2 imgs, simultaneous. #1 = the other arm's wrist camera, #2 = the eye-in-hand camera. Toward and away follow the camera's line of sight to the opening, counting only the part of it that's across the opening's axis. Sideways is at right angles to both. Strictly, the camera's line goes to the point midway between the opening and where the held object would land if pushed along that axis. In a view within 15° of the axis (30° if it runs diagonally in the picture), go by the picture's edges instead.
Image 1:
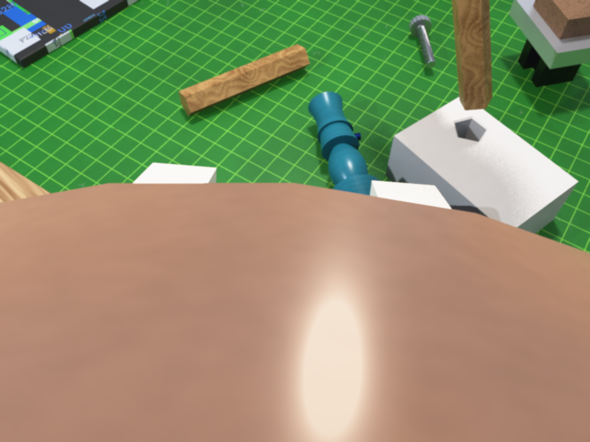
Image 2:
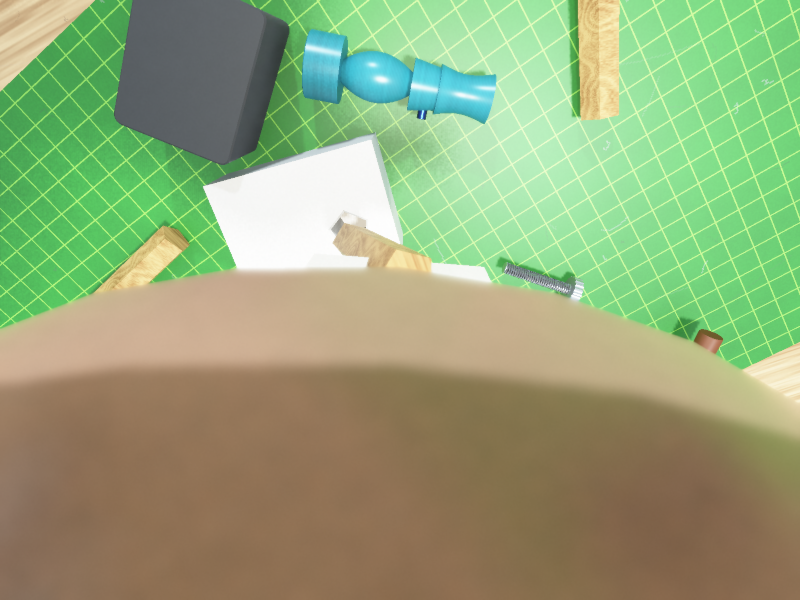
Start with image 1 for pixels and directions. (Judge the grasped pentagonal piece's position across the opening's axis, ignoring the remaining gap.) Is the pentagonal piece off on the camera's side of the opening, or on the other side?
the other side
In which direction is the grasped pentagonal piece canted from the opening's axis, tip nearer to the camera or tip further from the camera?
Nearer
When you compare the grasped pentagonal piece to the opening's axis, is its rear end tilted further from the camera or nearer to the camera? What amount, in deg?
4° further
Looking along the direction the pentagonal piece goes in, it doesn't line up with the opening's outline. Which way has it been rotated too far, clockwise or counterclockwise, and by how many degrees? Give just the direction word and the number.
counterclockwise 4
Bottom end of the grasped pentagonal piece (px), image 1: [475, 101]
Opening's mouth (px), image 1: [470, 128]
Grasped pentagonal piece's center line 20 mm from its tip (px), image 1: [473, 58]
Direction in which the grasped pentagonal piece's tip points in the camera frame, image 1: [0.25, 0.70, 0.67]
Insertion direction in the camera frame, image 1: [-0.01, 0.57, 0.82]
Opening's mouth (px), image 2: [350, 231]
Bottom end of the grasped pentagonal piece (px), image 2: [351, 241]
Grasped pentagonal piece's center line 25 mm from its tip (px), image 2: [366, 251]
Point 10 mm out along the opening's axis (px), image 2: [347, 239]
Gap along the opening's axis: 13.8 mm
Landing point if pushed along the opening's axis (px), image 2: [355, 230]
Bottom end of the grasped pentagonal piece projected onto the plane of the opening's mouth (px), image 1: [467, 125]
